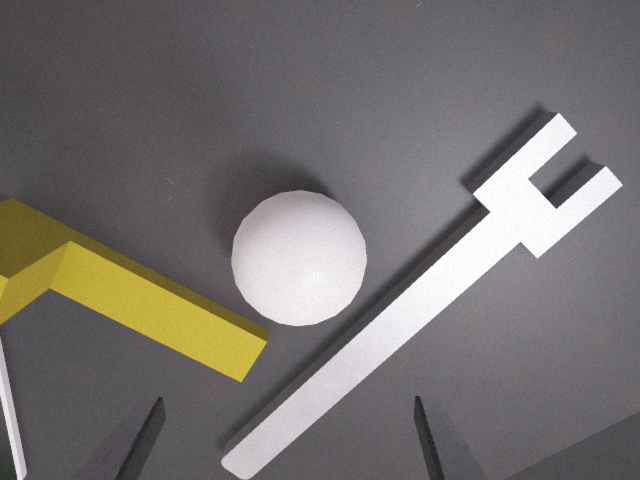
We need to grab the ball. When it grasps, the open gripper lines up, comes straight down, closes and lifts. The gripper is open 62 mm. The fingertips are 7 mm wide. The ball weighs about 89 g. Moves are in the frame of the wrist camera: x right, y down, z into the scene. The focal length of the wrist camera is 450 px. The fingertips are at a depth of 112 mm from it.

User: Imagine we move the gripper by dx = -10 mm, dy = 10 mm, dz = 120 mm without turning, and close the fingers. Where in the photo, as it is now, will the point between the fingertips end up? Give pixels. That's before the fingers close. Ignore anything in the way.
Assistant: (286, 340)

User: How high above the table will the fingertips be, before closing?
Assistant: 37 mm

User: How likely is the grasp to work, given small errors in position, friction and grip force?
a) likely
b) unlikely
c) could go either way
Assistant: b

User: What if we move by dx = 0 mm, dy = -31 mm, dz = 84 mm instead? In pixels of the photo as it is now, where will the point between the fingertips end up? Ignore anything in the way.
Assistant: (302, 263)

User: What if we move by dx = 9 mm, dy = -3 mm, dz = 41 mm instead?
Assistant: (325, 354)
